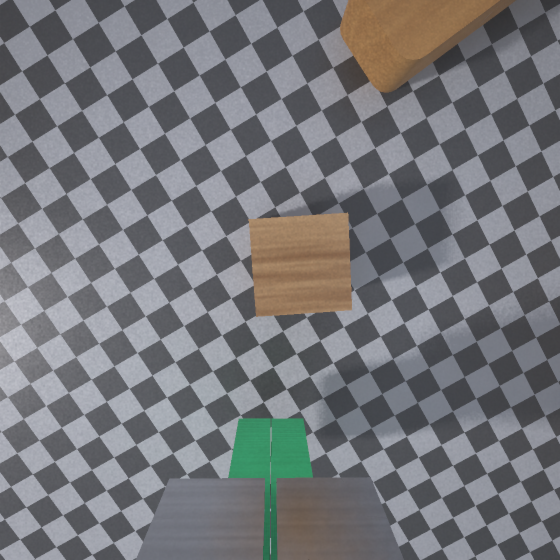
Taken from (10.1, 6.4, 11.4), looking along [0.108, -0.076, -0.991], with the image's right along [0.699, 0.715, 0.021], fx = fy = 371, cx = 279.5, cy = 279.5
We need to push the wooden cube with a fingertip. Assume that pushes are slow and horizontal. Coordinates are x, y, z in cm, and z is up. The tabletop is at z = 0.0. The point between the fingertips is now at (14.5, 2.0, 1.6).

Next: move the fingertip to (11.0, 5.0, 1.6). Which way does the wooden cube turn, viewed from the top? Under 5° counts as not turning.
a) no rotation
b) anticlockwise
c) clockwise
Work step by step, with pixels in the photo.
The push goes from (270, 450) to (258, 290).
In the photo, it goes mostly up.
The center of mass is at (297, 261).
The push's line passes left of the center of mass.
Pushing up, left of the center of mass, turns it clockwise.
Answer: c

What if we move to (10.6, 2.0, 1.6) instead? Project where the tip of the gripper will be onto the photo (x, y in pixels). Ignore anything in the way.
(170, 356)
